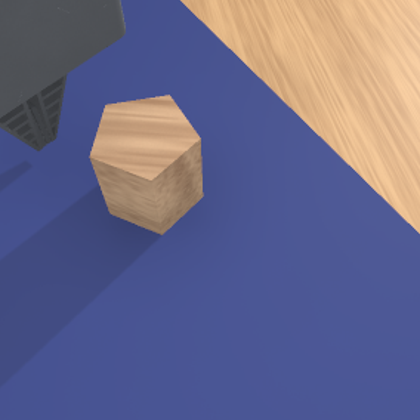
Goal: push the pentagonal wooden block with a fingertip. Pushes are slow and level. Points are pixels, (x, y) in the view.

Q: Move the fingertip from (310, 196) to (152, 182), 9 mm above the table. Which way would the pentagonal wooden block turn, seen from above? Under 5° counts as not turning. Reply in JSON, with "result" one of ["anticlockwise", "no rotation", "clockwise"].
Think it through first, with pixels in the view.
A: In the view, it goes mostly left.
The center of mass is at (149, 165). Projected to the push's height, it's at (152, 181).
The push's line passes through the center of mass.
Pushing left, through the center of mass, slides it with almost no turn.
Answer: {"result": "no rotation"}
